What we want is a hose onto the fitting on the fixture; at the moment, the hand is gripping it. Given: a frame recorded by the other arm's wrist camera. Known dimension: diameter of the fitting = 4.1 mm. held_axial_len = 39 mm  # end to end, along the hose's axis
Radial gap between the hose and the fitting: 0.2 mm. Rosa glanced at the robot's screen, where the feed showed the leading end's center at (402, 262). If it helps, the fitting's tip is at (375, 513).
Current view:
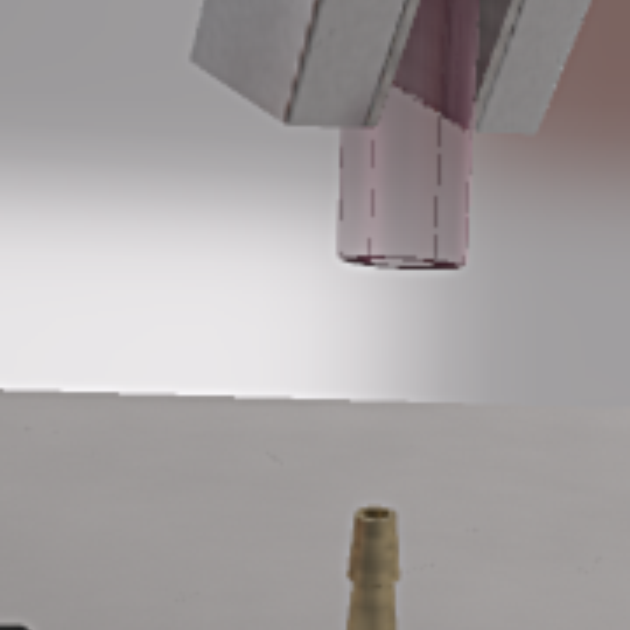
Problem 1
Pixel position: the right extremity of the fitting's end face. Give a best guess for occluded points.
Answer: (397, 514)
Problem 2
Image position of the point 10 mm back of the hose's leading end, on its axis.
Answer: (408, 114)
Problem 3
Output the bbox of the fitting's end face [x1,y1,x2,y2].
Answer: [354, 506, 397, 521]
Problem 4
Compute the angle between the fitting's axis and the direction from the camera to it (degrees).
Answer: 67.9
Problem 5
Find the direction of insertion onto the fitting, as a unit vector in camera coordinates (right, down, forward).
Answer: [-0.09, 0.92, 0.38]
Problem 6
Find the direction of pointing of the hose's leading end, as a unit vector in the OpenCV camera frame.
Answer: [-0.07, 0.97, 0.23]
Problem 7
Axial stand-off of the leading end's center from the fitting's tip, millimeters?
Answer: 21 mm
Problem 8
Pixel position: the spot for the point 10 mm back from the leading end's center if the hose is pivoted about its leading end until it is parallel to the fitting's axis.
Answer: (408, 117)
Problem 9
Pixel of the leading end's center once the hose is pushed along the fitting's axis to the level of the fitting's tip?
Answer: (390, 544)
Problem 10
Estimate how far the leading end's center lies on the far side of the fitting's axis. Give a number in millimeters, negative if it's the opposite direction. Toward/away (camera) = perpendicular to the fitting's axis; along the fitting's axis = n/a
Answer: -6
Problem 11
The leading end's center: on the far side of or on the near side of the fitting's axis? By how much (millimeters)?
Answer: 6 mm to the near side
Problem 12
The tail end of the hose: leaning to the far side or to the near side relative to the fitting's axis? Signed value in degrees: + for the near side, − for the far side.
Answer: -9.0
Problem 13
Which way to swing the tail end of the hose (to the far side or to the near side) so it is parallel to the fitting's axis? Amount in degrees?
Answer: 9.0 deg to the near side
